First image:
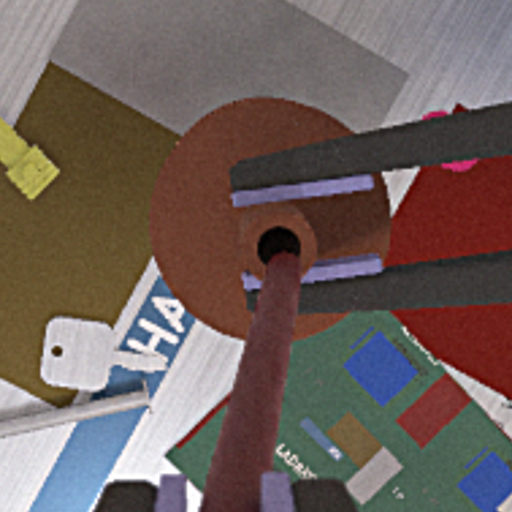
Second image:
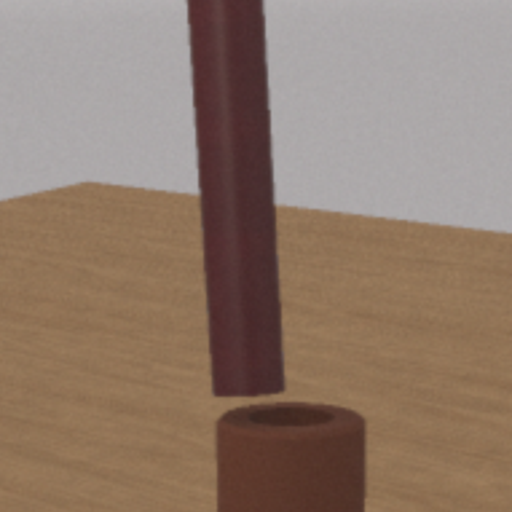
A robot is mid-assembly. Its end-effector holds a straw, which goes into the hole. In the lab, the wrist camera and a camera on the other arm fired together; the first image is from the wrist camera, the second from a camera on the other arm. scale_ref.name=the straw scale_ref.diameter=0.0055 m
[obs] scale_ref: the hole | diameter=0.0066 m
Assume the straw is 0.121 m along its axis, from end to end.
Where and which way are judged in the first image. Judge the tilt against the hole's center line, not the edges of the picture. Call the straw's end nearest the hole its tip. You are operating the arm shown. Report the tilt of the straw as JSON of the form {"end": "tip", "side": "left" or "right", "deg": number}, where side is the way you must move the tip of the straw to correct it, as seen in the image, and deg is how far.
{"end": "tip", "side": "left", "deg": 5}

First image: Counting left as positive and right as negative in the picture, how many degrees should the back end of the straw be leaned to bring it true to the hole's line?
-5°

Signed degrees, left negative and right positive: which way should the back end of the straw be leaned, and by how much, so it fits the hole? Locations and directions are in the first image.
+5°

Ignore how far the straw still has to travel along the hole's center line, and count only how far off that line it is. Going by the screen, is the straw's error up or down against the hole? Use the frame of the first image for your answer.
The error is down on the screen.

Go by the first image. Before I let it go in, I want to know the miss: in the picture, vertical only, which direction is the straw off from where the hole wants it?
Down

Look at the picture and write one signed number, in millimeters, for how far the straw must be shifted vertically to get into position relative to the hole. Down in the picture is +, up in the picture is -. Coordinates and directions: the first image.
-3.1 mm

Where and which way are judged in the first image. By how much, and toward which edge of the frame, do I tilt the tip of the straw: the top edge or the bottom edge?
4° toward the bottom edge

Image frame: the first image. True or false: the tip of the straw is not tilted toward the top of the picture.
False

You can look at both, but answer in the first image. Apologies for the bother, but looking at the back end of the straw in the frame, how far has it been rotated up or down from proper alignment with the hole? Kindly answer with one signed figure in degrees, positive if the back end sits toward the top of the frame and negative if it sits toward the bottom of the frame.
-4°

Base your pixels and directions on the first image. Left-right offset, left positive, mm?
-0.8 mm

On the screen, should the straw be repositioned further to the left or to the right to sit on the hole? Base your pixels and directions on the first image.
It should be repositioned further to the left.

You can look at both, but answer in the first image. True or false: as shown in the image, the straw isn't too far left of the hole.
True
